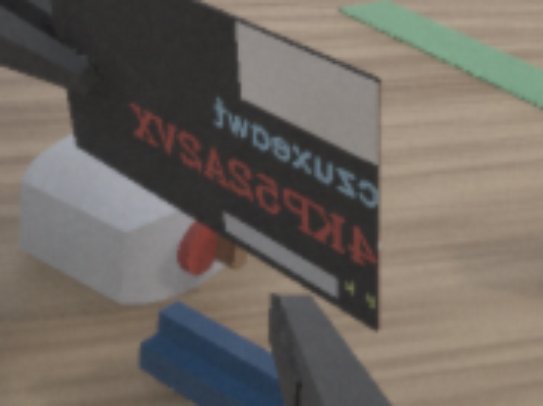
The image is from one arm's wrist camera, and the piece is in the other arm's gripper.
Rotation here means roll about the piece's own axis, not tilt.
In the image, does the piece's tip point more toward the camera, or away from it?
Toward

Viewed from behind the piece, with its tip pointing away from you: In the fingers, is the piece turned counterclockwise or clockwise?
Counterclockwise
